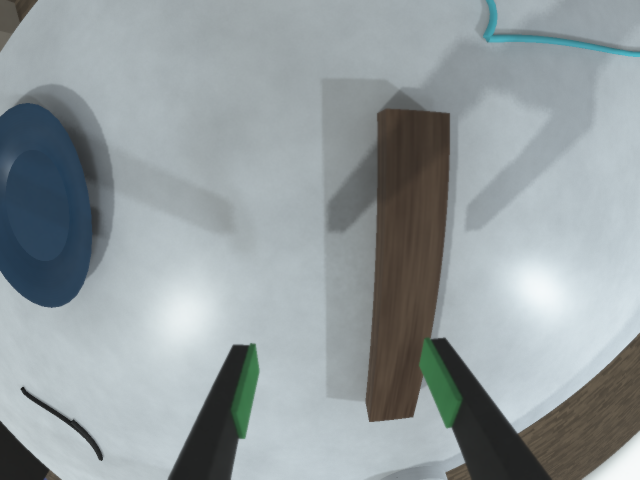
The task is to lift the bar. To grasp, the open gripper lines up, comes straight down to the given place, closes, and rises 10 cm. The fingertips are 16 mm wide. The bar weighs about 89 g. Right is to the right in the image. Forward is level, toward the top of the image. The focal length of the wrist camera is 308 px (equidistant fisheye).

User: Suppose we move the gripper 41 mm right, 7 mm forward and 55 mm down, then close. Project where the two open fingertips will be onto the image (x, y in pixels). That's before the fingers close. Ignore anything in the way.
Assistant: (343, 287) and (457, 282)

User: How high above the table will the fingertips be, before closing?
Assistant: 10 mm

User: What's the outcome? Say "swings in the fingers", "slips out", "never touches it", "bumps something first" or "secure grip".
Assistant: secure grip
